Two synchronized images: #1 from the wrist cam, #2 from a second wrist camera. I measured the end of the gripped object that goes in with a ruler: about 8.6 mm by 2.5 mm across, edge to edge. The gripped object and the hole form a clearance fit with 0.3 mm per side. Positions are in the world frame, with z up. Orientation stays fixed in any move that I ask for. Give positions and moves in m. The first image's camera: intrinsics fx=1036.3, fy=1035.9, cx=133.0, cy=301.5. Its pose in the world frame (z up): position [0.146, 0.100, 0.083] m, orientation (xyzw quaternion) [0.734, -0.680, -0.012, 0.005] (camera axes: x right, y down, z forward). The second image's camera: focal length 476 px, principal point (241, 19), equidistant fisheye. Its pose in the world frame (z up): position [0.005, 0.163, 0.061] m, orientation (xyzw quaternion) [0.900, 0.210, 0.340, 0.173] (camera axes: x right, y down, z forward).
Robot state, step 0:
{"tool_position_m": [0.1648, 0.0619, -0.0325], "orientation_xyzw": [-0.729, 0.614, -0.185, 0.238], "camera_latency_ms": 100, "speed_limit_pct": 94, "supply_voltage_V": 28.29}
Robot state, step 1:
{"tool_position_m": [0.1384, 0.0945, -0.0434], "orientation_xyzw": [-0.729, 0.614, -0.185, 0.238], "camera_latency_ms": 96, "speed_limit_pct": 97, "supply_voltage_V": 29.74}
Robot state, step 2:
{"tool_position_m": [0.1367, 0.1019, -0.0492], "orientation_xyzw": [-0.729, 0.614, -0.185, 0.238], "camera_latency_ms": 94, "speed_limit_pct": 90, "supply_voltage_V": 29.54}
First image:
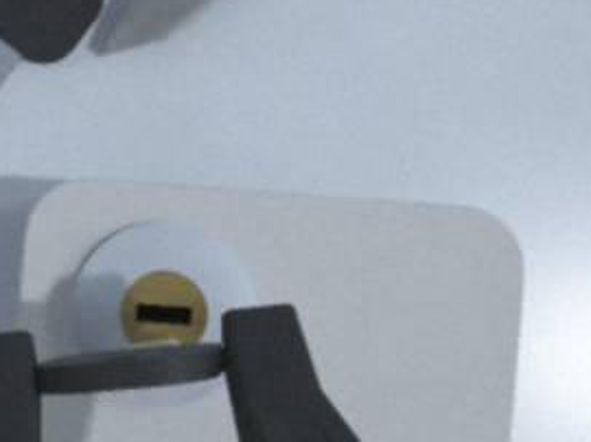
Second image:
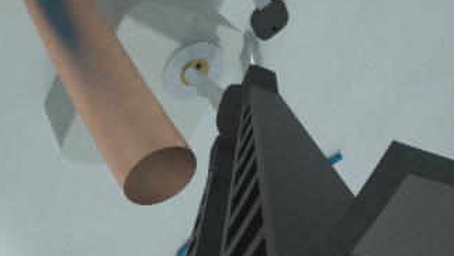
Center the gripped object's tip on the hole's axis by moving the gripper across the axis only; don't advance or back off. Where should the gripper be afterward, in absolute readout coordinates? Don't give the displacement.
[0.1419, 0.1026, -0.0492]
